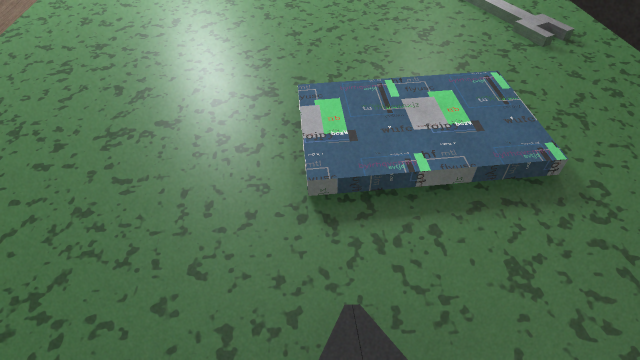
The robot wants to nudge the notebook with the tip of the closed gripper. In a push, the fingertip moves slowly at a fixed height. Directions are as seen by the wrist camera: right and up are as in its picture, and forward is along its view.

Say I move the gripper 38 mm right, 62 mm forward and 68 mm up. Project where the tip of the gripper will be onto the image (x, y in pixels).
[410, 149]

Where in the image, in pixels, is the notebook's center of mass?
[415, 125]

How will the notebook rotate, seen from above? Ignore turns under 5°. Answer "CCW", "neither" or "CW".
neither

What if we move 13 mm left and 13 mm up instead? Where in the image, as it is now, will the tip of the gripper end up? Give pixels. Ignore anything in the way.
[318, 278]
